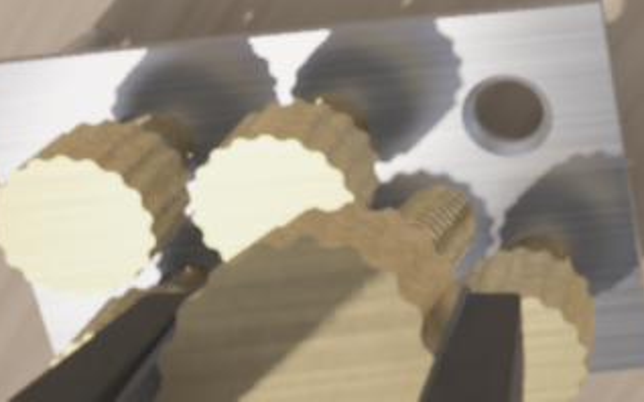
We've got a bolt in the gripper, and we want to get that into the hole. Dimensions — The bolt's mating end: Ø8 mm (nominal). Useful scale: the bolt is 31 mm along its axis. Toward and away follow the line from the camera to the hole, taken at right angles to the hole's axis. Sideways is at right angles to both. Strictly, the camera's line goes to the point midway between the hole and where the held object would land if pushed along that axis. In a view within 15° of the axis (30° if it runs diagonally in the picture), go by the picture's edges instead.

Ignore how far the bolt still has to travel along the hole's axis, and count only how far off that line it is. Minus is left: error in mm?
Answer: -2 mm

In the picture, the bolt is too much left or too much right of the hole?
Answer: Too much left

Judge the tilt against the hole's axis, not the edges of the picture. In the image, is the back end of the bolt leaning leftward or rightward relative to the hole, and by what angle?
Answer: Leftward, 8°

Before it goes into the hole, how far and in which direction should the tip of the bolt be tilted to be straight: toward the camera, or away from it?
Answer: 19° toward the camera

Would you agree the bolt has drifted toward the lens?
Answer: Yes

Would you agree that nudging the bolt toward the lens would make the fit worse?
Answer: Yes
